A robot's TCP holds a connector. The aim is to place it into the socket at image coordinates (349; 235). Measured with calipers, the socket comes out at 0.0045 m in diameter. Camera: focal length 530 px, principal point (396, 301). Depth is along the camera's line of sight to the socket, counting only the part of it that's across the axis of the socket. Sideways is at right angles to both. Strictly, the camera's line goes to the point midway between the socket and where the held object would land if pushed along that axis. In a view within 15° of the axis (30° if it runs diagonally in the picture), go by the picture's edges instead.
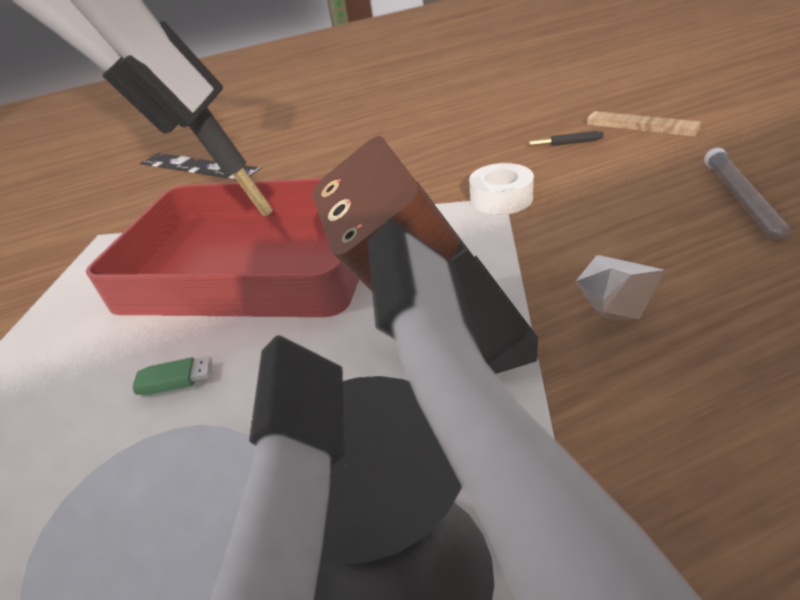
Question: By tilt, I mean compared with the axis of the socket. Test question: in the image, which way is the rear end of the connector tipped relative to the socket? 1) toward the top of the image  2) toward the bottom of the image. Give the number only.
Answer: 1

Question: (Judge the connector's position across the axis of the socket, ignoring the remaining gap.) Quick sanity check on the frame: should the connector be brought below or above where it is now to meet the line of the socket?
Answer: Above
